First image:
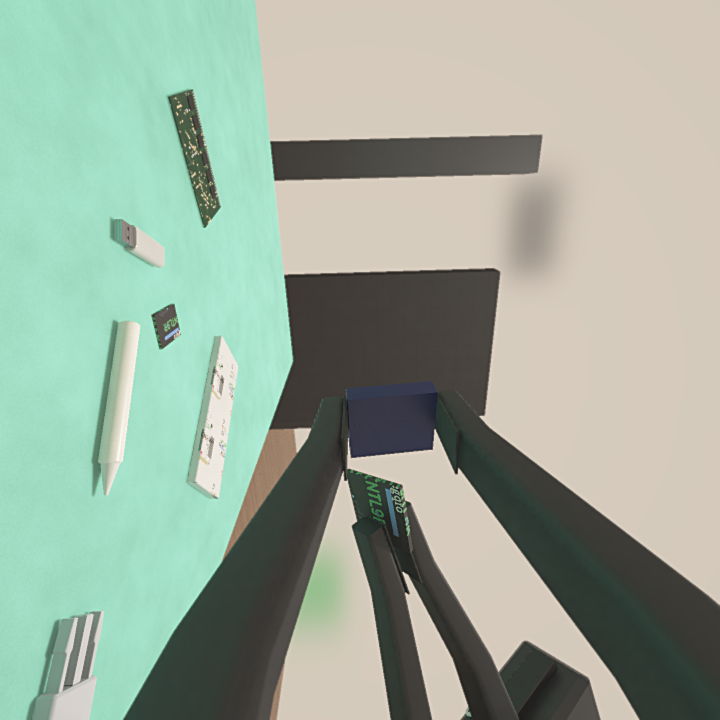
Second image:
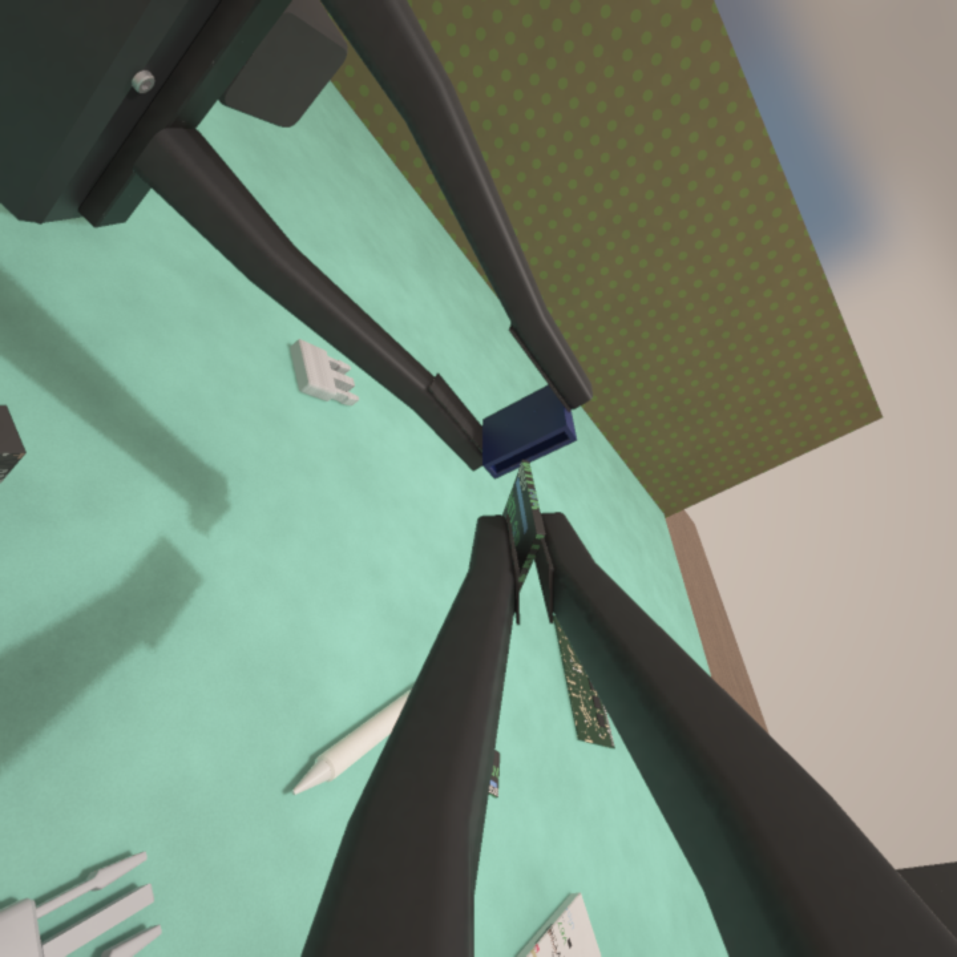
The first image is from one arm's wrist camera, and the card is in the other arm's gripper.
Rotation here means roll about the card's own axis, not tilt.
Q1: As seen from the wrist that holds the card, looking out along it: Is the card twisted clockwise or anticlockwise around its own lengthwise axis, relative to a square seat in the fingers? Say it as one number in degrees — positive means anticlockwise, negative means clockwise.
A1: -18

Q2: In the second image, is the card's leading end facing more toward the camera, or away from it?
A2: Away

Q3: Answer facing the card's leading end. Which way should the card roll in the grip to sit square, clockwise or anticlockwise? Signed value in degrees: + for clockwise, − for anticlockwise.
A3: 18

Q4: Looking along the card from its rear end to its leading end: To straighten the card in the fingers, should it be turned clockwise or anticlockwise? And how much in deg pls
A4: 18° anticlockwise
